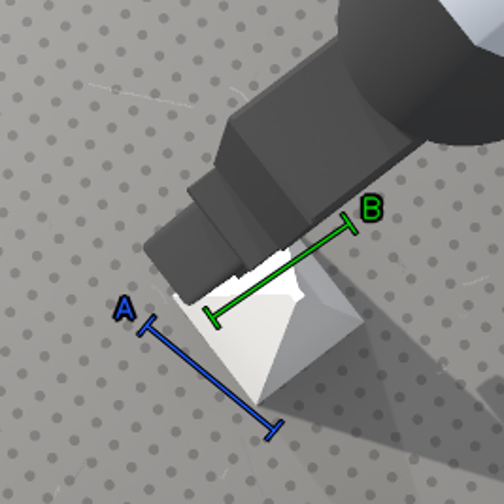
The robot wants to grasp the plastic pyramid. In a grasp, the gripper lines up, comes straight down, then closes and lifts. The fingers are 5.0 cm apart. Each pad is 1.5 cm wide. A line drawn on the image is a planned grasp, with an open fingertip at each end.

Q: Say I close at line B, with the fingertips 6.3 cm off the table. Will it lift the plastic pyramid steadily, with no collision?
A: Yes
